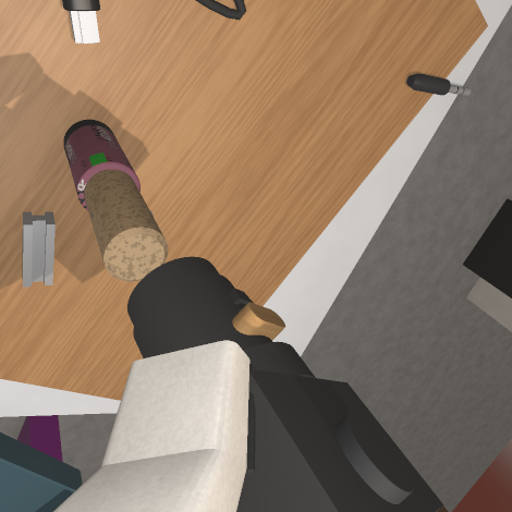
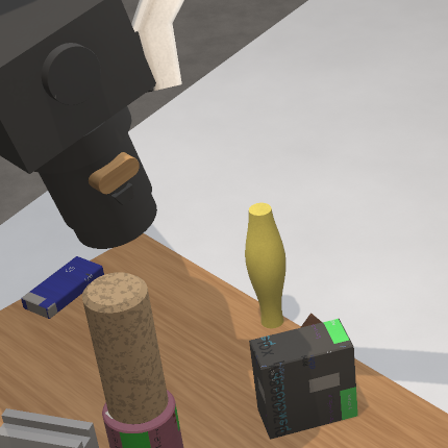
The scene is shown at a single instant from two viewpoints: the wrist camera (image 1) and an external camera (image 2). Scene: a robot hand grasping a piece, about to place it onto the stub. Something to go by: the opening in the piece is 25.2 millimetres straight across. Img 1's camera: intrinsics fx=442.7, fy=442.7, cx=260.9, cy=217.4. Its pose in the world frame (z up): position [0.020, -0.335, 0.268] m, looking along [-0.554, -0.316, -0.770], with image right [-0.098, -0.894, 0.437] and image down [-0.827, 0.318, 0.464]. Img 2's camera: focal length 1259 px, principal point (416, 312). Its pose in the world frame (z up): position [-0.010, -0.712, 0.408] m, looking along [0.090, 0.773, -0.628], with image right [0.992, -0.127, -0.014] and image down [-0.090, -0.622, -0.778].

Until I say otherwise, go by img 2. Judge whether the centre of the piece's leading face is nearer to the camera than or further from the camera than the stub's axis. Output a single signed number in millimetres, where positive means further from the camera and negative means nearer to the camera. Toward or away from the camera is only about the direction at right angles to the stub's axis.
-6.3

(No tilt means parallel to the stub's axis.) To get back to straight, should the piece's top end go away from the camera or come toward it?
Away

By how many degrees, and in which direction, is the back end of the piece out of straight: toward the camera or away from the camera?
3°, toward the camera

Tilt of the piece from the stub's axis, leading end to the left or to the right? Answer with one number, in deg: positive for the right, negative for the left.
12

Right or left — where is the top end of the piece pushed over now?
It is pushed over to the left.
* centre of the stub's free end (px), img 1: (138, 257)
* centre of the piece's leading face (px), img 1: (173, 292)
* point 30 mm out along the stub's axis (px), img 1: (159, 309)
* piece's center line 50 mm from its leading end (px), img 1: (260, 441)
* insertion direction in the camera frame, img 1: [-0.44, -0.46, 0.77]
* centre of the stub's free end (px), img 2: (114, 288)
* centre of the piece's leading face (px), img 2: (117, 220)
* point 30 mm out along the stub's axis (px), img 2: (99, 219)
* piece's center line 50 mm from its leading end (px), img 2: (58, 102)
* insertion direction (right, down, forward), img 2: [0.01, 0.78, 0.63]
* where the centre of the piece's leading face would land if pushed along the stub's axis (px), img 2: (131, 295)
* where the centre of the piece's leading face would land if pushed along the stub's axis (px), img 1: (147, 238)

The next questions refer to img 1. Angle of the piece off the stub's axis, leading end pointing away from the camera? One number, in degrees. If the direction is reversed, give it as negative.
-12

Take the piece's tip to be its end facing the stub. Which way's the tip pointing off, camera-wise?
Toward the camera.
